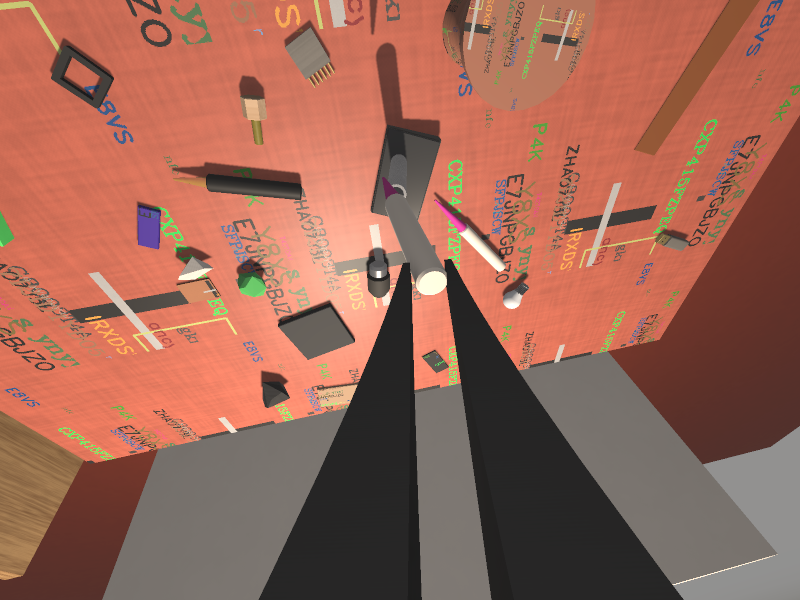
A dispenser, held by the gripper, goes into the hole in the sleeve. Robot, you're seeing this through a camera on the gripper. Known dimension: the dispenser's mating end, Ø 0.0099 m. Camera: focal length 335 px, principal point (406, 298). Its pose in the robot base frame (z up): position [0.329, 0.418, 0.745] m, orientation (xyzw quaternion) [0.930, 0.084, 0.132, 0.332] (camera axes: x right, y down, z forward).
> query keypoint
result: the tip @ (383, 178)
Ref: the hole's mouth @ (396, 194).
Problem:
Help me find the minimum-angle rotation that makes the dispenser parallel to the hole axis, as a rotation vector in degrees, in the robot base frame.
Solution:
[4, -11, 1]

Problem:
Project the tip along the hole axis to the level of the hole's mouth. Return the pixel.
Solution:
(383, 177)

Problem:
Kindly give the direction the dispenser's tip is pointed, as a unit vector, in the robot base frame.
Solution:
[0.00, -0.06, -1.00]

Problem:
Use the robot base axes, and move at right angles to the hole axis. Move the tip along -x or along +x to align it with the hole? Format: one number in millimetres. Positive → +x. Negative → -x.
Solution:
10.4

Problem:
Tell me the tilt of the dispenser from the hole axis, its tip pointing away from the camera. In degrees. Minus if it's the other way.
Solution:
3

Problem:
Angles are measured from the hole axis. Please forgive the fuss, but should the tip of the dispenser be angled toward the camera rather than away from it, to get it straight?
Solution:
Yes

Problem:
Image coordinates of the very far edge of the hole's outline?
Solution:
(395, 201)

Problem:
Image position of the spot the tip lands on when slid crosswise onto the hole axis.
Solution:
(396, 195)

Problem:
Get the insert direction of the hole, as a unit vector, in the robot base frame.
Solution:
[0.20, 0.00, -0.98]

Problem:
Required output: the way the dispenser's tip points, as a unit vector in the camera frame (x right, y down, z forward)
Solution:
[-0.20, -0.59, 0.78]

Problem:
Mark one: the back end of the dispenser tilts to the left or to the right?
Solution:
right

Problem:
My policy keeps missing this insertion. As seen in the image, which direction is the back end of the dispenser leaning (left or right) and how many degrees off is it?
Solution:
Right, 12 degrees

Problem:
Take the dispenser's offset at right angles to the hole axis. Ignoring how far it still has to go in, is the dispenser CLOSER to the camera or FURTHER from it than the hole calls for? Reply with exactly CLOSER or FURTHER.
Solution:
CLOSER

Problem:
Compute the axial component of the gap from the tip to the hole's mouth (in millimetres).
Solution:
2.3

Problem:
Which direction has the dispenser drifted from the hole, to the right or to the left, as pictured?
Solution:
It has drifted to the left.

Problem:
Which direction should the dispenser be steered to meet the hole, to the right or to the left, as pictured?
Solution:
It should be steered to the right.

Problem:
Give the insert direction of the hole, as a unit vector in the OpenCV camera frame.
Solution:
[0.01, -0.61, 0.79]
